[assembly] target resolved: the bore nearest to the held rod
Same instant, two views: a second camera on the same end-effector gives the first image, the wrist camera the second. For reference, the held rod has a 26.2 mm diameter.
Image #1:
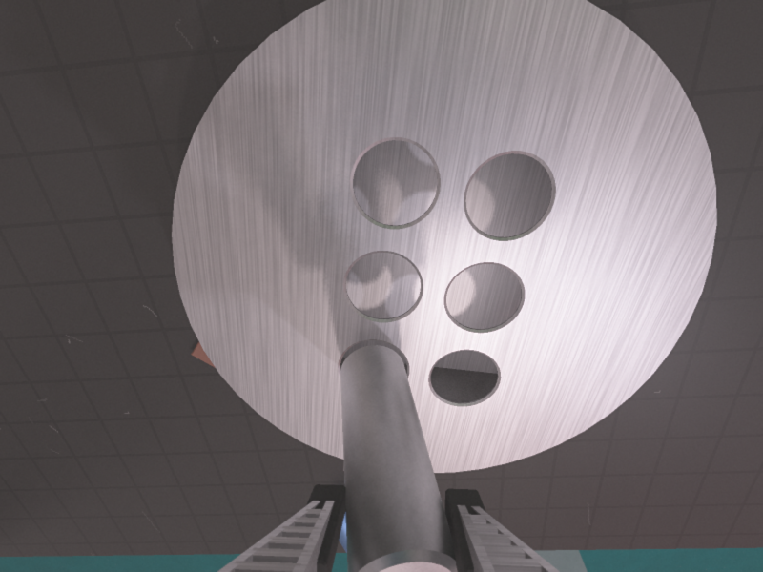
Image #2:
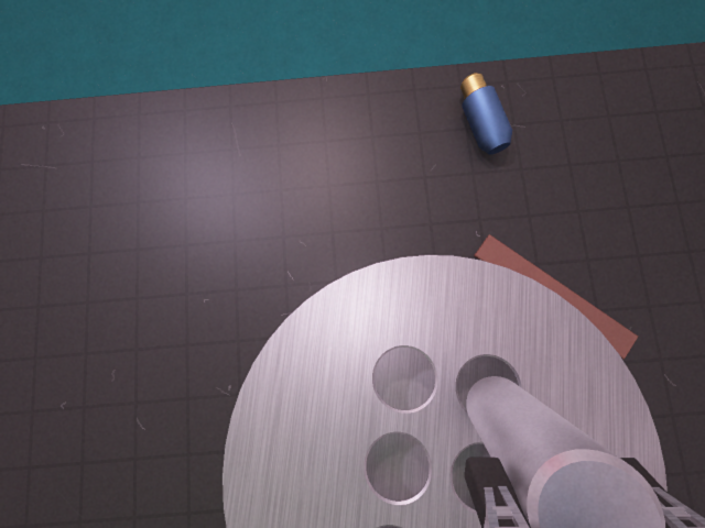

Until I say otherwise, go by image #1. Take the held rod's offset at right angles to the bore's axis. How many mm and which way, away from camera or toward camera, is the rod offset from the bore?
5.8 mm toward the camera.

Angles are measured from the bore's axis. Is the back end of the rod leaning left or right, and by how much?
Right, 9°

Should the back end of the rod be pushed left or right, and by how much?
Left, 9°

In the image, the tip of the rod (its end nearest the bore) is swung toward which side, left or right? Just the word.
left
